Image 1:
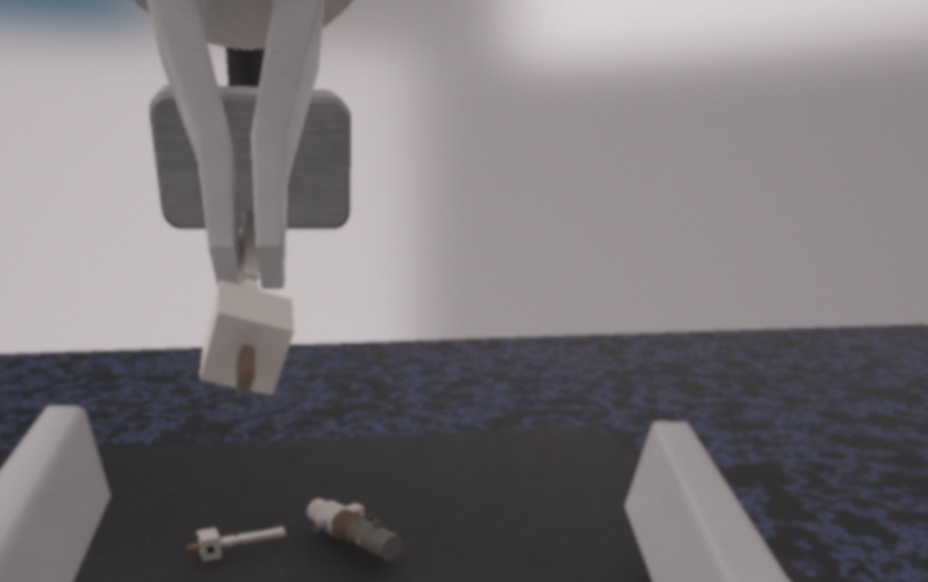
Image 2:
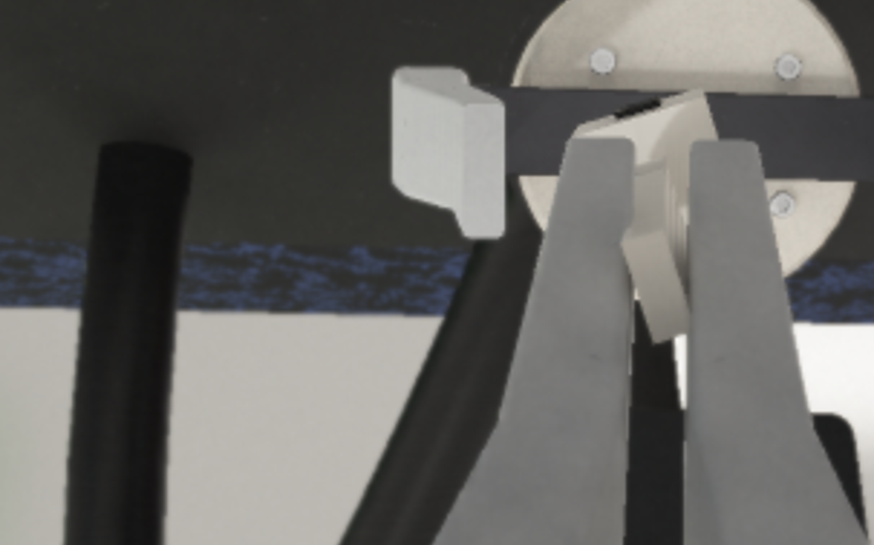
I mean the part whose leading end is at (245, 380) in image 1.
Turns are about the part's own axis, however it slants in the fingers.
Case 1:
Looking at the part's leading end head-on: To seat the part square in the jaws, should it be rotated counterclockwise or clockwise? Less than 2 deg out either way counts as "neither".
counterclockwise
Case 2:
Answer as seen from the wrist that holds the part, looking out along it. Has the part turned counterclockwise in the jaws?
yes
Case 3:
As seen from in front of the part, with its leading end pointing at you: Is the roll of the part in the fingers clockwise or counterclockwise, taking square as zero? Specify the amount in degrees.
19 deg clockwise
